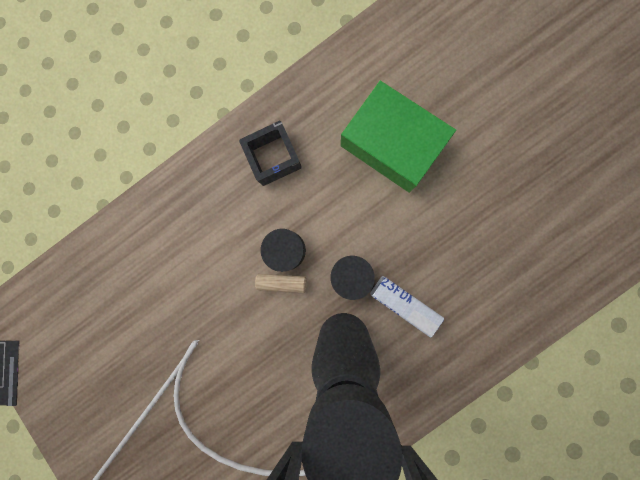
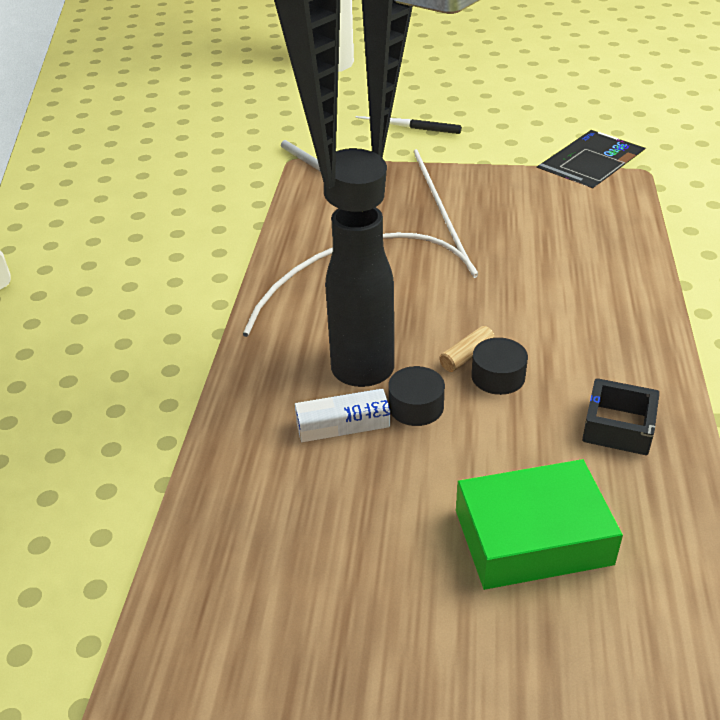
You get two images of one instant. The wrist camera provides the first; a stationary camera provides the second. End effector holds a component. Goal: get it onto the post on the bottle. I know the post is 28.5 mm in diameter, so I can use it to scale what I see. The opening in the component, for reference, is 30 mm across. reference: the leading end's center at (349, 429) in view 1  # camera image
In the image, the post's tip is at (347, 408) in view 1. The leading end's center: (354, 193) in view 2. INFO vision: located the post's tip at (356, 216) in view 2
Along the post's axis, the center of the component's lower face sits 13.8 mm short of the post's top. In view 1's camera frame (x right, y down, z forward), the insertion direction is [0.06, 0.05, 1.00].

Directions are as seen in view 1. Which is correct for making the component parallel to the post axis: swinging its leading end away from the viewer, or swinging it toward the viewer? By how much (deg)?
7° toward

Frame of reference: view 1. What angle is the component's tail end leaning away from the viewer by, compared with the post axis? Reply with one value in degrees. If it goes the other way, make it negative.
-7

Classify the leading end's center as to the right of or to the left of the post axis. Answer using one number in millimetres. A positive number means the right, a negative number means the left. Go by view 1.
0
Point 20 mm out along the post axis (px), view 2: (355, 183)
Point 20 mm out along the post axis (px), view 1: (349, 435)
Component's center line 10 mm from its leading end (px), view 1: (350, 442)
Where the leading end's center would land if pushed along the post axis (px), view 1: (348, 411)

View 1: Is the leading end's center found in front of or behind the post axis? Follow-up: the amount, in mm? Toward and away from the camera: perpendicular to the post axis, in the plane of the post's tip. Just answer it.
1 mm behind
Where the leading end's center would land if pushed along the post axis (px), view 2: (354, 215)
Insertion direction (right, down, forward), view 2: [0.03, 0.75, 0.66]
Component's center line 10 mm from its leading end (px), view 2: (354, 178)

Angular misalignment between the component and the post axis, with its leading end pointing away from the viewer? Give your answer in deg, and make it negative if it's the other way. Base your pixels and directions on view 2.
5

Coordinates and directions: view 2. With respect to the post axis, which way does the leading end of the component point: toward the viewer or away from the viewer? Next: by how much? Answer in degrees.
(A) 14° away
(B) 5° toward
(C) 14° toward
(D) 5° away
D

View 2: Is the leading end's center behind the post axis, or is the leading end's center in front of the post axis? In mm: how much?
1 mm behind

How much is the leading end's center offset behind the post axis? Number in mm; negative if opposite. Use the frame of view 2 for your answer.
1
